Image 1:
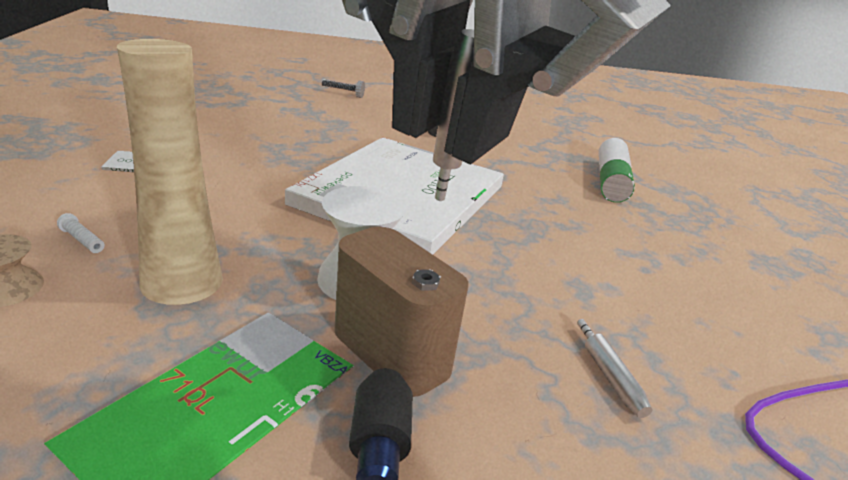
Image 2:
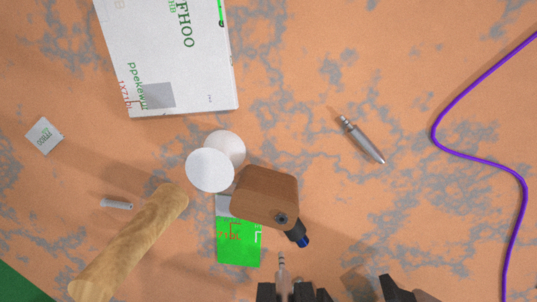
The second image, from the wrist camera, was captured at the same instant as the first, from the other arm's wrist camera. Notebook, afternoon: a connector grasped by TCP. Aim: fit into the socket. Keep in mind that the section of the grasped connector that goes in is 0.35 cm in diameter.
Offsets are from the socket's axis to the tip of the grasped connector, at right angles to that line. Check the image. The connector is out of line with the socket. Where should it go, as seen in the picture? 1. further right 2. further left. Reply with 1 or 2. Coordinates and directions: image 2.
2
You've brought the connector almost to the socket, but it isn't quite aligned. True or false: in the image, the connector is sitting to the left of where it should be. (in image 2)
False
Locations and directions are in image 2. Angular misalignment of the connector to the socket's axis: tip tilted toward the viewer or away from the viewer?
Toward
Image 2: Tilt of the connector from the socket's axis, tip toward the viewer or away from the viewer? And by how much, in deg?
6° toward
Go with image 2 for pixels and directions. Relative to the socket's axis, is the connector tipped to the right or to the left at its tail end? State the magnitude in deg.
6° right
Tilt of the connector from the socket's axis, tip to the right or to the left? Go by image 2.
Left
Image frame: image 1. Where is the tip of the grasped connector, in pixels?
(439, 199)
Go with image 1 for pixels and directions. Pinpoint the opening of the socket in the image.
(426, 276)
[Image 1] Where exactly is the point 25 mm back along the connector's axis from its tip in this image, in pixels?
(453, 128)
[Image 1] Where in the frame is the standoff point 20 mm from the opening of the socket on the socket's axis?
(434, 226)
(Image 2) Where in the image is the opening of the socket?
(281, 219)
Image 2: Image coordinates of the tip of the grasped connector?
(280, 252)
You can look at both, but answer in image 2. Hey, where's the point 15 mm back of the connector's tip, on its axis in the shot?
(282, 276)
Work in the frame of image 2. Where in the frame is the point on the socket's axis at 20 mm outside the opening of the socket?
(280, 239)
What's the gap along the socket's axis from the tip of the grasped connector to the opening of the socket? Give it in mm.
30.3 mm
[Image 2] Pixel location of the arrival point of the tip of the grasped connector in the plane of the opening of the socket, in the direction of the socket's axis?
(282, 219)
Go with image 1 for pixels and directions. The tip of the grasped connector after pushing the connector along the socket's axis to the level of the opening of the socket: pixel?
(427, 278)
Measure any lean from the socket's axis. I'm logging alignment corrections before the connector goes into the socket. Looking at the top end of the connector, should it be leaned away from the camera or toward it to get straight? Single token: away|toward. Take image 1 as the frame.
away
